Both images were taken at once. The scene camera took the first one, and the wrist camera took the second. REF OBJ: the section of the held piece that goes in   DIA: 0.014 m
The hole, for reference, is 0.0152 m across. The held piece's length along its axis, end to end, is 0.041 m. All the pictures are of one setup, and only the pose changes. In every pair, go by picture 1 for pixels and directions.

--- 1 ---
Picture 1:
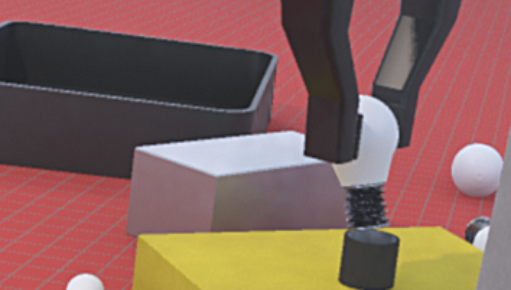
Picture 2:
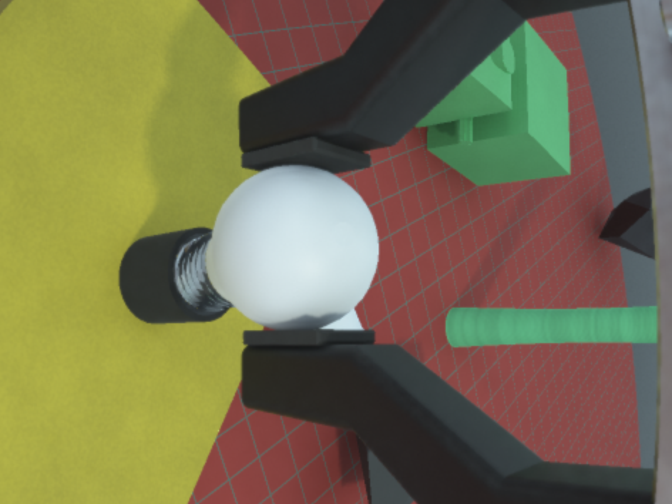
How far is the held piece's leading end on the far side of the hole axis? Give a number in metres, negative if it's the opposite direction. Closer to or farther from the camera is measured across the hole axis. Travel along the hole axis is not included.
0.001
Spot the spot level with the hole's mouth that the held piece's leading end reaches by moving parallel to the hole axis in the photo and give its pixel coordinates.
(367, 235)
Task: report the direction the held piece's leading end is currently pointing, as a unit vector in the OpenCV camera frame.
[0.10, 0.99, -0.02]
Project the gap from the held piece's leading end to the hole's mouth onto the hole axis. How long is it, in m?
0.002 m

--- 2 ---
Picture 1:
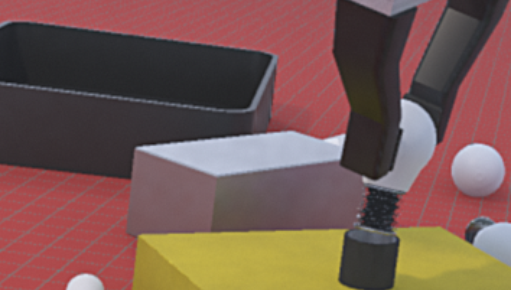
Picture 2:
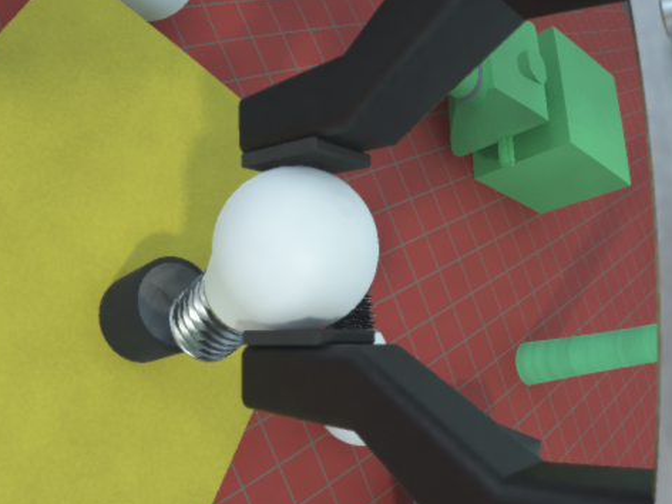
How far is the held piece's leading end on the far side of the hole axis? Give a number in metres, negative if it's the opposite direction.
-0.006
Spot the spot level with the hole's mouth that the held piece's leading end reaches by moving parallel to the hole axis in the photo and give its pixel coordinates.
(373, 241)
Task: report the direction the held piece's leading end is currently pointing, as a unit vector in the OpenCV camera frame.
[-0.22, 0.97, -0.09]
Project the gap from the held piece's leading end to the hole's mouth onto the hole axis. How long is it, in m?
0.003 m

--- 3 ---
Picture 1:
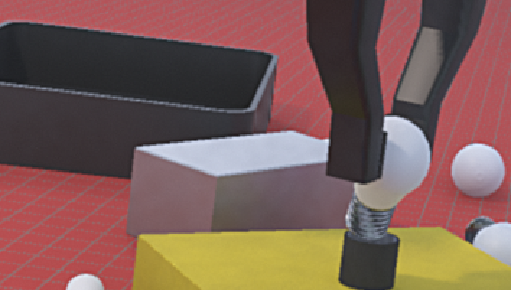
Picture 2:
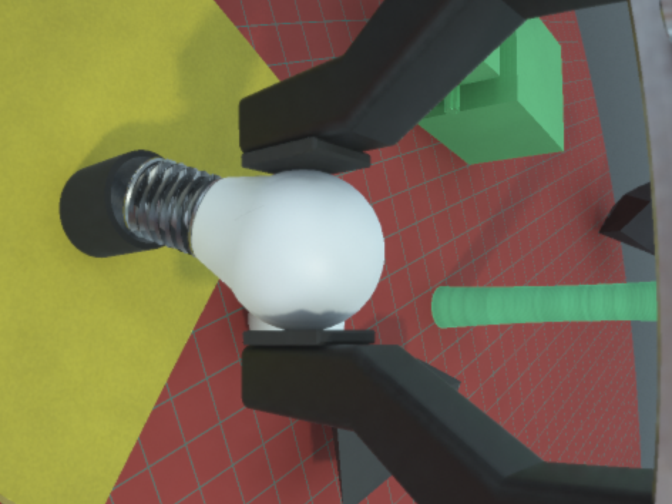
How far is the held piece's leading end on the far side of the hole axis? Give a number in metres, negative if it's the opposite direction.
0.001
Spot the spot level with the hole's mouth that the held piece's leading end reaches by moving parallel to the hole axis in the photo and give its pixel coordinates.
(365, 234)
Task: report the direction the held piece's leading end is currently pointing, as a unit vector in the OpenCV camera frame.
[-0.30, 0.76, 0.58]
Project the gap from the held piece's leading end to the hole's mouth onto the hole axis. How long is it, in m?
0.003 m
